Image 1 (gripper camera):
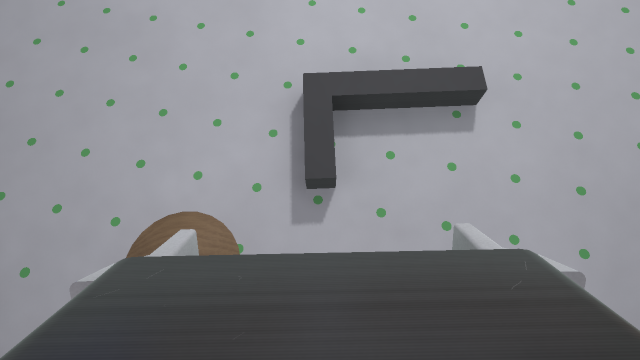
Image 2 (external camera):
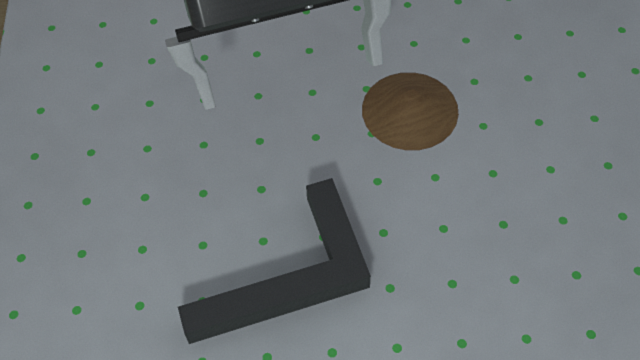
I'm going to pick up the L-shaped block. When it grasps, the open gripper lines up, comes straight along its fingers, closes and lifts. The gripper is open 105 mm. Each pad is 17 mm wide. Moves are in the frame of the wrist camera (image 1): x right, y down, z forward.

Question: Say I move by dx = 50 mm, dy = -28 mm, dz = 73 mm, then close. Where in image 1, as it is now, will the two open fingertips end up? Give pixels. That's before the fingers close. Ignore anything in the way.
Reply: (319, 179) and (488, 176)

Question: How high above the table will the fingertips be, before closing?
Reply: 8 mm

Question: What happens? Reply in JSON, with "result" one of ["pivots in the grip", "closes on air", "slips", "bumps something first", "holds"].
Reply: {"result": "bumps something first"}

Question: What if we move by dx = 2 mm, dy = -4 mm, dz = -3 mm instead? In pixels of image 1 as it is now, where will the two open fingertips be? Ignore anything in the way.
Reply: (200, 239) and (461, 234)

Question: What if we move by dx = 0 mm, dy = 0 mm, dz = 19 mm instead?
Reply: (212, 240) and (436, 235)

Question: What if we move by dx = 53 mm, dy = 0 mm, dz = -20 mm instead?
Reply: (328, 259) and (624, 253)

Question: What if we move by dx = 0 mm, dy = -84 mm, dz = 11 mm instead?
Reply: (206, 55) and (443, 48)

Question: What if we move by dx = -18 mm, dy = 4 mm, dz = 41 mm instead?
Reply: (191, 241) and (388, 236)

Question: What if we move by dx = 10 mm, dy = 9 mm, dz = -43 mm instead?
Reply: (179, 308) and (544, 301)
